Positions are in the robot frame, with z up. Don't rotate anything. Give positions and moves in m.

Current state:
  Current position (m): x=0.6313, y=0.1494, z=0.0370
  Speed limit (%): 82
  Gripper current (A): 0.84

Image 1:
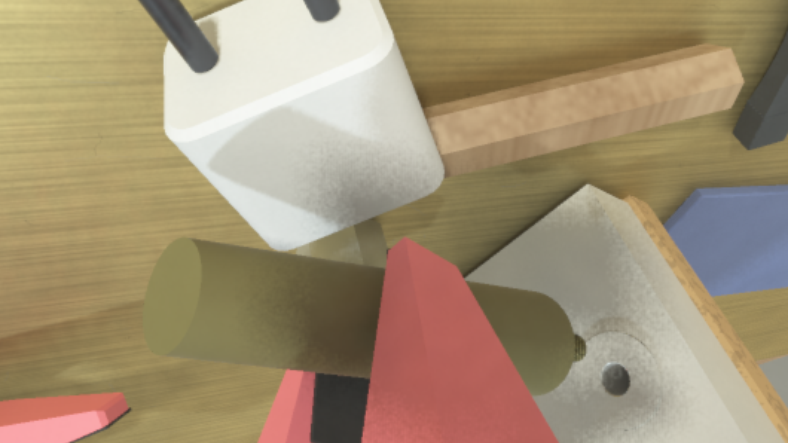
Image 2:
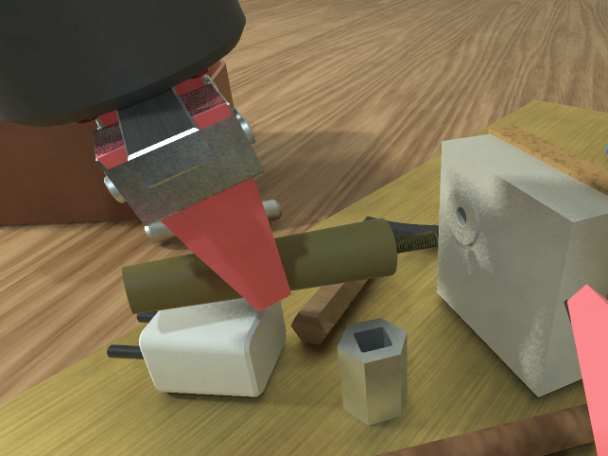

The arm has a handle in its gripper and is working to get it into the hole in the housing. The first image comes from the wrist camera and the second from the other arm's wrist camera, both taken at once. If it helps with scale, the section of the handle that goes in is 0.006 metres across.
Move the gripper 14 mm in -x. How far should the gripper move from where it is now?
x=-0.0140, y=0.0000, z=0.0000

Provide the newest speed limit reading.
82%
